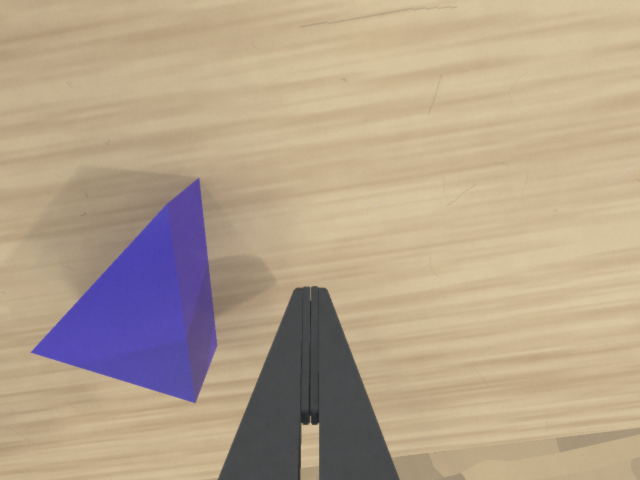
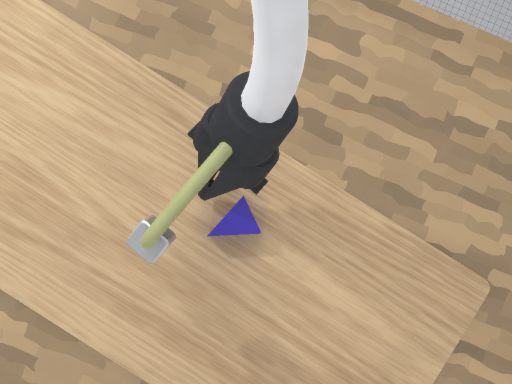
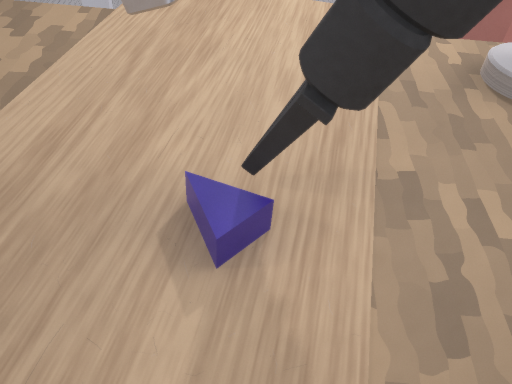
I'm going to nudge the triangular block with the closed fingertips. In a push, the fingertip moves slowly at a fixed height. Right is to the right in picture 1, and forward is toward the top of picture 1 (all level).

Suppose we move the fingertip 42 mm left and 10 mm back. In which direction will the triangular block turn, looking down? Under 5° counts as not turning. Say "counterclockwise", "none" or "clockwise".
clockwise

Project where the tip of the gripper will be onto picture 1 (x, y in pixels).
(167, 327)

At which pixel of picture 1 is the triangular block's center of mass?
(150, 301)

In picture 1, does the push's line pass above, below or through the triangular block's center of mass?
Below it

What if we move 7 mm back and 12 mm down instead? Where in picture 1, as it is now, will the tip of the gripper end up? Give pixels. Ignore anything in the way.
(311, 294)

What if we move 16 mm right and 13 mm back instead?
(366, 335)
